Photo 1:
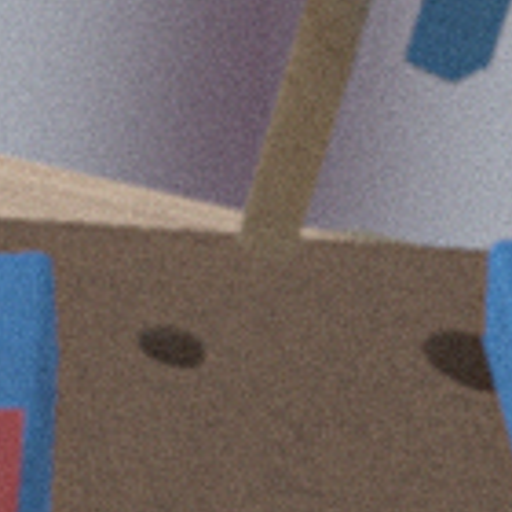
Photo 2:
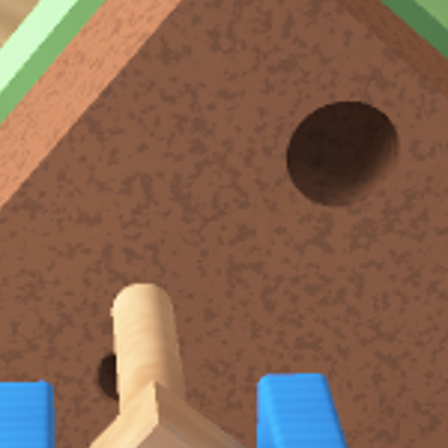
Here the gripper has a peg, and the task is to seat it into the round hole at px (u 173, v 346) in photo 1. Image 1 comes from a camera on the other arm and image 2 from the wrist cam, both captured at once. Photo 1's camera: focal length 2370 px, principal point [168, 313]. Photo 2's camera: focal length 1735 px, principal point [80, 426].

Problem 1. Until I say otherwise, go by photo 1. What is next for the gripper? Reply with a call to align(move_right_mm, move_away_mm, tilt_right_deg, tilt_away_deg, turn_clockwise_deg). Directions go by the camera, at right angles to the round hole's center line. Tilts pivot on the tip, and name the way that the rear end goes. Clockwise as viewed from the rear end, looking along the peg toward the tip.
align(-6.3, -11.1, -1, -3, 0)
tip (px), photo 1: [266, 244]
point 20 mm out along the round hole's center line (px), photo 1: [220, 173]
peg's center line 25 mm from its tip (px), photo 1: [332, 22]
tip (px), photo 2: [142, 310]
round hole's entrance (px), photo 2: [129, 378]
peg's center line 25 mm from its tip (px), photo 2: [155, 426]
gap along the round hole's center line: 8.2 mm
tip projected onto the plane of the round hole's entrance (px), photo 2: [138, 275]
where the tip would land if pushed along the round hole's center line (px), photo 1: [246, 310]
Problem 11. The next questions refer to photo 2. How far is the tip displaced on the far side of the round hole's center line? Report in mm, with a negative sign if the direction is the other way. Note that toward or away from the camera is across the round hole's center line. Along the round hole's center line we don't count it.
-12.6
